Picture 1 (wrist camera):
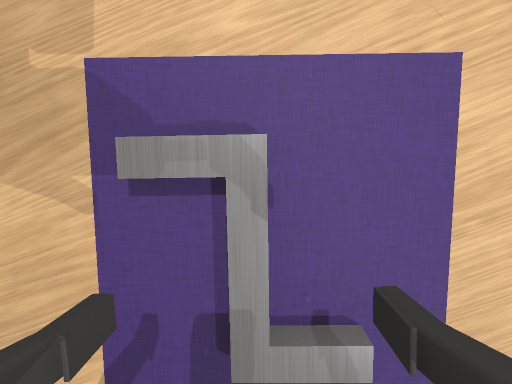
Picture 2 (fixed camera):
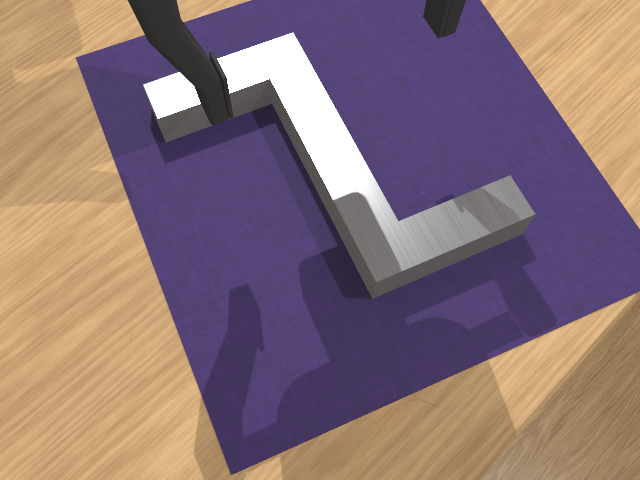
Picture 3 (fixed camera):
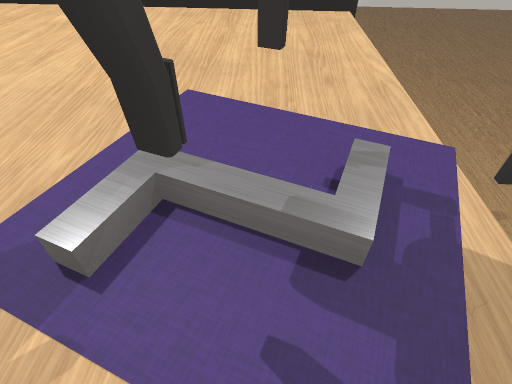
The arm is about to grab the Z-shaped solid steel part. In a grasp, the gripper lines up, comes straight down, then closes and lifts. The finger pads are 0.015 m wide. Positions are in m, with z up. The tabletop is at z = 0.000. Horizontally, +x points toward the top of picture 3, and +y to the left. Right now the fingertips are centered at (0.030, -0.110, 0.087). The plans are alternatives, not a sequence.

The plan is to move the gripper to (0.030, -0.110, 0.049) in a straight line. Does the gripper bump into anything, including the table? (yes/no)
no

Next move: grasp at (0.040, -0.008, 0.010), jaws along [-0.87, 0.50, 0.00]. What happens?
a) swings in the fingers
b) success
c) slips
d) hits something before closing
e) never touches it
e

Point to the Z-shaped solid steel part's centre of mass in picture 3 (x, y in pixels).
(242, 197)

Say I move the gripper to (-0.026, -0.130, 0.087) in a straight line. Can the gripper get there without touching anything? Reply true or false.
true

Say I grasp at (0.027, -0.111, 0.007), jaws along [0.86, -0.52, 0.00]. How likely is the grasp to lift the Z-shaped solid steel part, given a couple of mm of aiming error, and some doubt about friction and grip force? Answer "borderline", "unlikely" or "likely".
borderline

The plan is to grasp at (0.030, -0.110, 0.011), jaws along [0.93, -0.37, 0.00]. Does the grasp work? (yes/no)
yes

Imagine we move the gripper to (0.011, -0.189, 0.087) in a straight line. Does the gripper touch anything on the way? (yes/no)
no
